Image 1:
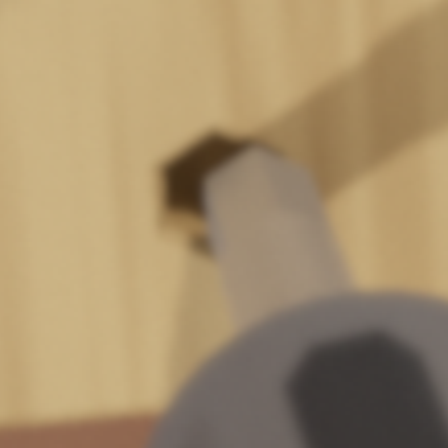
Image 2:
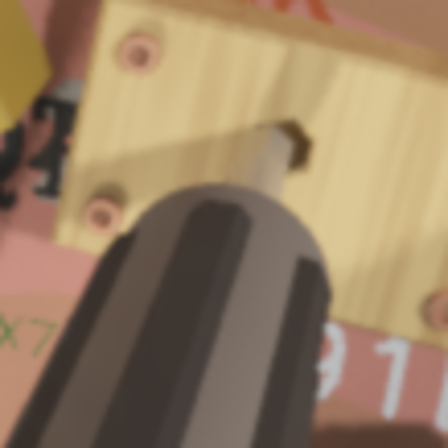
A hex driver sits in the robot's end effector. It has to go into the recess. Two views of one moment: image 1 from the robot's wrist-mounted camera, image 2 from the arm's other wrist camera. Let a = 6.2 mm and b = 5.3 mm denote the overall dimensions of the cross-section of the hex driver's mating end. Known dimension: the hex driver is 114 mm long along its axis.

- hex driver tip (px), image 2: (267,149)
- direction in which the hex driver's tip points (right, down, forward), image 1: [-0.20, -0.38, 0.91]
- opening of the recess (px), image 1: (221,195)
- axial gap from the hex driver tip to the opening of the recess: 1 mm
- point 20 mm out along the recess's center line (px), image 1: (270,340)
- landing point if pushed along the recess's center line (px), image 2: (268,144)
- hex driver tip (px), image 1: (257,200)
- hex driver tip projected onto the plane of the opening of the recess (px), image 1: (254,190)
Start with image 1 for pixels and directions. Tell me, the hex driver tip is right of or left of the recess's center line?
right
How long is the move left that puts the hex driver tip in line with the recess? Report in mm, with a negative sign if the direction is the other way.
+2
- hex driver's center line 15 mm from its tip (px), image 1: (296,307)
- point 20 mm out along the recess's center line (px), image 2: (263,213)
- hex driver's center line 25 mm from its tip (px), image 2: (238,232)
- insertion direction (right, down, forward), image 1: [-0.20, -0.38, 0.91]
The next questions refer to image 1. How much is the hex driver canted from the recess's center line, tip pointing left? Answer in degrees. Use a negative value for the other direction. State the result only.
0
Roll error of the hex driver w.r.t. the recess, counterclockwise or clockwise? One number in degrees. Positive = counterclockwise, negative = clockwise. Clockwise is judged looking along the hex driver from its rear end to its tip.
0
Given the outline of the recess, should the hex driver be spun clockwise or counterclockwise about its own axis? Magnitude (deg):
0°
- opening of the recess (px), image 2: (283,148)
